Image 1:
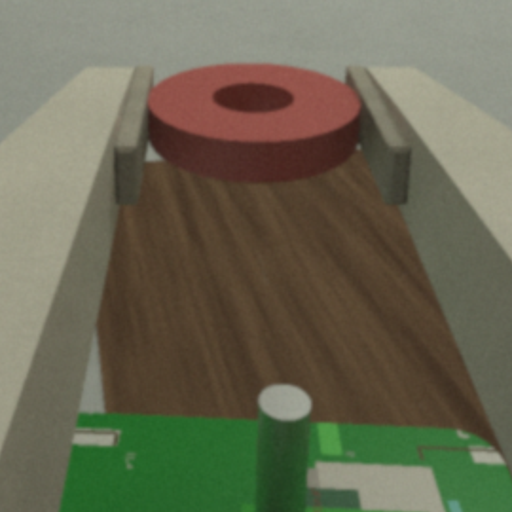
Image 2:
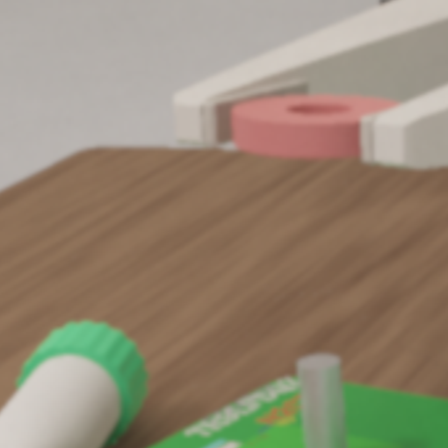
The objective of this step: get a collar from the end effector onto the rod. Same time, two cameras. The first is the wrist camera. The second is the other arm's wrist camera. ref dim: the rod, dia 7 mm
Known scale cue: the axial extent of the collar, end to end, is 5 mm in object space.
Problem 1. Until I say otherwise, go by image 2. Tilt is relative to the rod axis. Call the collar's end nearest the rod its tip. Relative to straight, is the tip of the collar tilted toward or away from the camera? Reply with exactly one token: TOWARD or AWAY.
TOWARD
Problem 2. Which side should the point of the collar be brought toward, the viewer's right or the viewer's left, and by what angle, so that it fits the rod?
The viewer's right, 3.3°
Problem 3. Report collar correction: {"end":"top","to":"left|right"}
{"end":"top","to":"left"}
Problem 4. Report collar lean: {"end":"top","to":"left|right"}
{"end":"top","to":"right"}
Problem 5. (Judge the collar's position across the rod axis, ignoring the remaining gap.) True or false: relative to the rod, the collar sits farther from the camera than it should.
False
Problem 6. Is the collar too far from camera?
No
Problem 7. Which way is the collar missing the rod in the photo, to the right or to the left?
It's missing it to the right.
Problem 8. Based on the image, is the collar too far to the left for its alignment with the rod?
No
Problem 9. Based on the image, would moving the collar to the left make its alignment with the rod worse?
No
